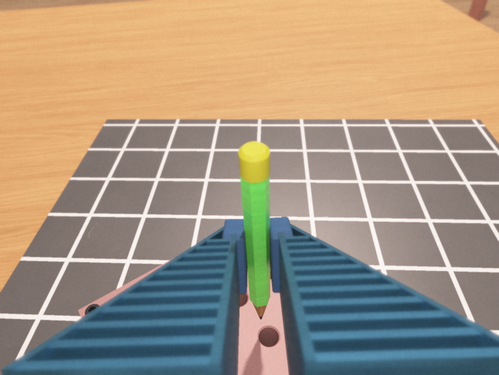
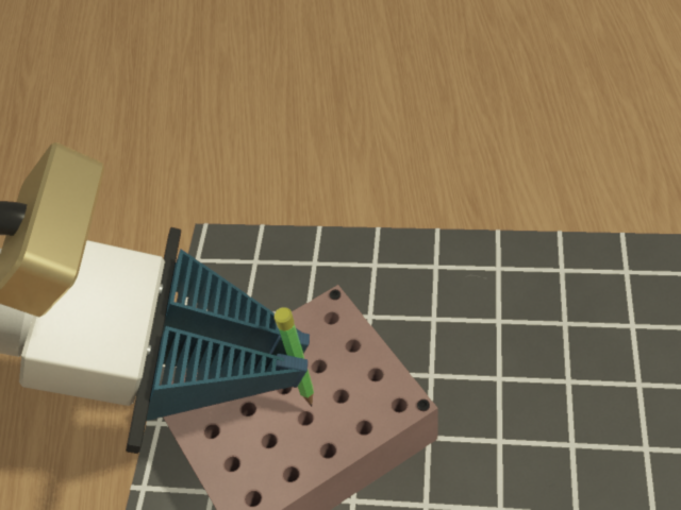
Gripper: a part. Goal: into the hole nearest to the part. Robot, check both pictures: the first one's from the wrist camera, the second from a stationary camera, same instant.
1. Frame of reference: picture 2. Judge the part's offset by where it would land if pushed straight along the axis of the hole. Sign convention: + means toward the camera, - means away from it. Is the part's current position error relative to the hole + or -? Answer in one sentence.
The error is -.
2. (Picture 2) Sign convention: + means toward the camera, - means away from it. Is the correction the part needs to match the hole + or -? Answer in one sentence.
The correction is +.
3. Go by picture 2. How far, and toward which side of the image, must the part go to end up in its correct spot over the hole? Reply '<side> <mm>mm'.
left 5mm
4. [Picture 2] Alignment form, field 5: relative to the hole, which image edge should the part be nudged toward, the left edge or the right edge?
Left edge
